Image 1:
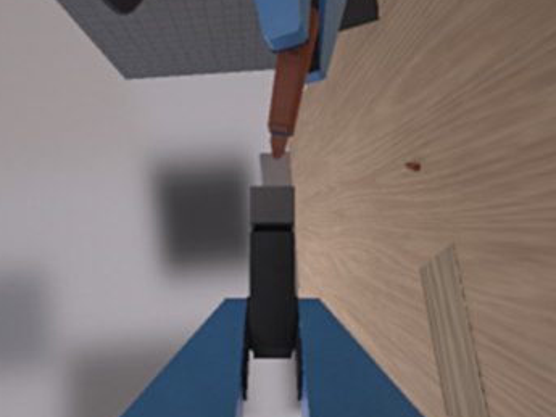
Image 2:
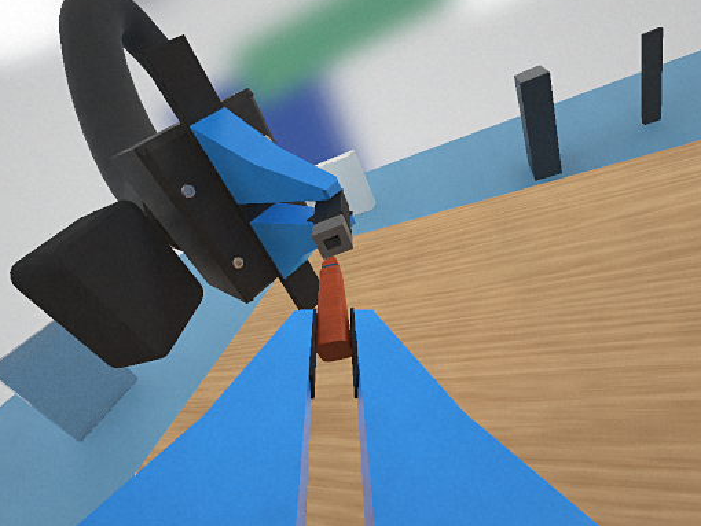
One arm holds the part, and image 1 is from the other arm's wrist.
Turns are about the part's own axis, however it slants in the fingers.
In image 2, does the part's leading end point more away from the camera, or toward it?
Away
